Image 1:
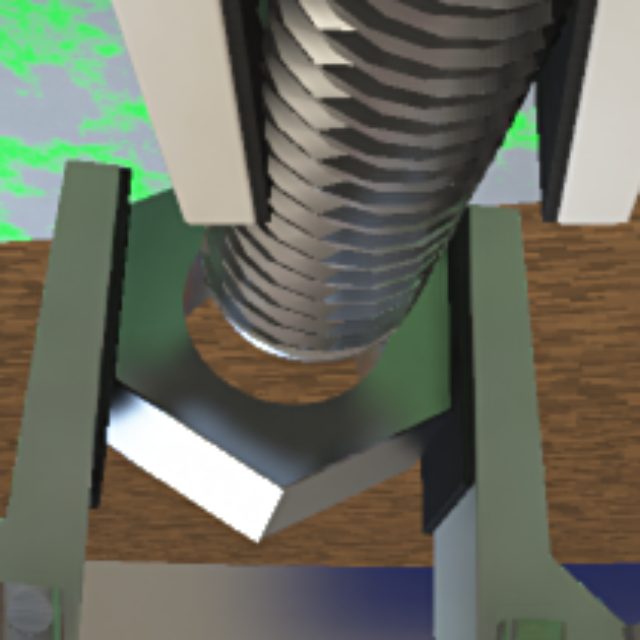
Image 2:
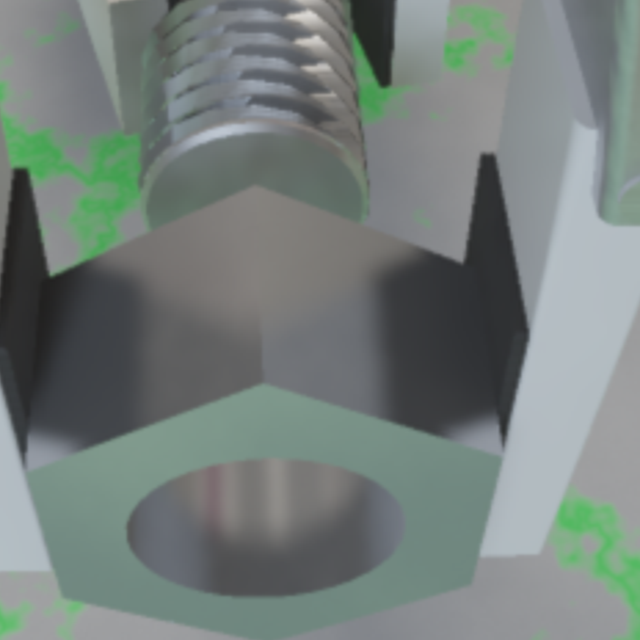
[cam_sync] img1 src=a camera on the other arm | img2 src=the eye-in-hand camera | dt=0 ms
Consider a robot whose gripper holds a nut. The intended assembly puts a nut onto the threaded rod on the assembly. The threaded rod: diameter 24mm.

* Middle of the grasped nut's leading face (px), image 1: (288, 305)
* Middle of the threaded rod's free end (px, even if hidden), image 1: (310, 263)
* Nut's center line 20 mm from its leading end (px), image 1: (264, 371)
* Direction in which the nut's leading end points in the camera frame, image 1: [0.21, -0.54, -0.82]
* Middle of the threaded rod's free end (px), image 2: (255, 210)
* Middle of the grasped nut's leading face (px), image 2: (259, 346)
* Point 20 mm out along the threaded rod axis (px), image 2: (261, 370)
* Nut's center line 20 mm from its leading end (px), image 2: (265, 530)
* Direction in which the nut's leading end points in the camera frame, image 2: [-0.03, -0.83, 0.56]
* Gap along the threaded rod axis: 16 mm
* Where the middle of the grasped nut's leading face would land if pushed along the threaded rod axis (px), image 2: (254, 225)
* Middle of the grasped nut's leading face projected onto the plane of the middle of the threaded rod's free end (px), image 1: (310, 244)

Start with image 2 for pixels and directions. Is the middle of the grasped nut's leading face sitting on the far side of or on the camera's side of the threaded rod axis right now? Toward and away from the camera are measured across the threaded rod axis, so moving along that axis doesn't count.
Far side

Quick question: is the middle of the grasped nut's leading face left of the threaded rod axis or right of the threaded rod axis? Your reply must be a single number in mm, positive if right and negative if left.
0

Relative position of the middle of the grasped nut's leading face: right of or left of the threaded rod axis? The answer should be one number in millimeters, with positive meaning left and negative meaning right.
0

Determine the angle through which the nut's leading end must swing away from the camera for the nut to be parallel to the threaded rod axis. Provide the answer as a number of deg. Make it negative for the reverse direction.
0

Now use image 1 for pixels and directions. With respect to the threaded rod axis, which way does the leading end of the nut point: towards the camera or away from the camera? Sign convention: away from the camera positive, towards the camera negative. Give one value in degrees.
0

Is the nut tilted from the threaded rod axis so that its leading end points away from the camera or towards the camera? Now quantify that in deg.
0 degrees
